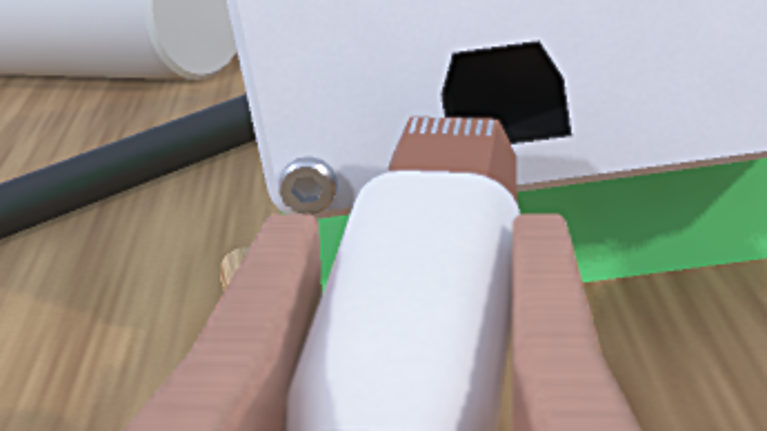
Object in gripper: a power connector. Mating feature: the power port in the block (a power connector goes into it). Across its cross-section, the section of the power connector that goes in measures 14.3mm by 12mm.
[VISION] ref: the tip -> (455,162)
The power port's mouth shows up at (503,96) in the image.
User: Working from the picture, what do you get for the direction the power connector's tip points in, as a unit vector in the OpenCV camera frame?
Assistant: [0.08, -0.43, 0.90]

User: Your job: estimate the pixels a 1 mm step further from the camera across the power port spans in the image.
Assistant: 8.0

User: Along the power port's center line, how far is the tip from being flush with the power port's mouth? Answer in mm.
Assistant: 7 mm

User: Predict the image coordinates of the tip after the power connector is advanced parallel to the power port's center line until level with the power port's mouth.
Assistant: (457,141)

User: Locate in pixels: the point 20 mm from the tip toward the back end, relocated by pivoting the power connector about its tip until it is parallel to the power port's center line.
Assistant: (448,237)

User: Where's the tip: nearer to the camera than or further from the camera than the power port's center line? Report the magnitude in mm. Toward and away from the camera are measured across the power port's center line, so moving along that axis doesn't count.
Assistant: further, 6 mm

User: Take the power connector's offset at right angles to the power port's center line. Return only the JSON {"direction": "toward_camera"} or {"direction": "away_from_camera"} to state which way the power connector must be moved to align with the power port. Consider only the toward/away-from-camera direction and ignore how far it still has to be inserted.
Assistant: {"direction": "toward_camera"}

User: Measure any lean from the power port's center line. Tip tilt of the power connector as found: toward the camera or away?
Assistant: As found, the tip is tilted 8° toward the camera.

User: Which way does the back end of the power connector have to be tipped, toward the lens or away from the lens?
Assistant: Toward the lens

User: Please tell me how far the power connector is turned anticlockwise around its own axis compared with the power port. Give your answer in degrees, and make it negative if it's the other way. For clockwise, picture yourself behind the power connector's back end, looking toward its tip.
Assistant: -8
